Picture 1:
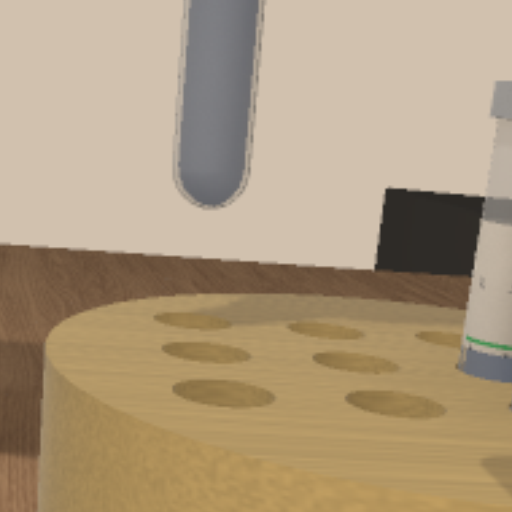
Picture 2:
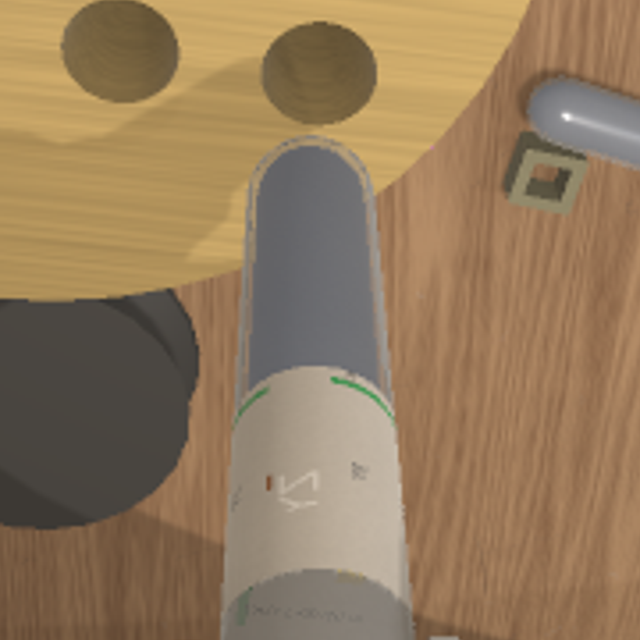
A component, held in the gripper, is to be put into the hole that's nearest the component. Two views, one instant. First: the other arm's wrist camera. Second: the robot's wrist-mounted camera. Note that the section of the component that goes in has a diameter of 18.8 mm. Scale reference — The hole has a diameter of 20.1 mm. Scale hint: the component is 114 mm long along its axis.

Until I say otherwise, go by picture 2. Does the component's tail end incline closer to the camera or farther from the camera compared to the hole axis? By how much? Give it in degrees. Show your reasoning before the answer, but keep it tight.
If it were straight, the component would be seen about 31° from end-on
It's seen about 33° from end-on
Its tail end leans 33 - 31 = 2° farther from the camera, so its tip points closer to the camera
=> 2 degrees farther
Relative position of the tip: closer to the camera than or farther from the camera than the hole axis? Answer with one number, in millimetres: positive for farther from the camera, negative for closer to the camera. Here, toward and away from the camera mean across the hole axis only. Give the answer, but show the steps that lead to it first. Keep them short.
Picture 2: tip at (310, 165), hole at (319, 74)
Picture 1: tip at (208, 208), hole at (193, 320)
Let g be the gap along the axis, d the offset away from picture 2's camera, and s the offset to the right in picture 2
s ≈ -1.6 mm
In picture 2 it looks 13.9 mm out along the axis: 0.46 g + 0.89 d + 0.01 s = 13.9
In picture 1 it looks 27.6 mm out along the axis: 0.98 g + 0.19 d - 0.05 s = 27.6
Solving: g = 27.8 mm, d = 1.2 mm
=> 1.2
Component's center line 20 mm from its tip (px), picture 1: (214, 123)
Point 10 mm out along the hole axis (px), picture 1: (196, 281)
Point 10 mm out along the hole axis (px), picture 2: (319, 102)
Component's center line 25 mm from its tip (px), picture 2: (311, 264)
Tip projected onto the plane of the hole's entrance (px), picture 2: (309, 81)
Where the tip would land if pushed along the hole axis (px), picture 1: (198, 320)
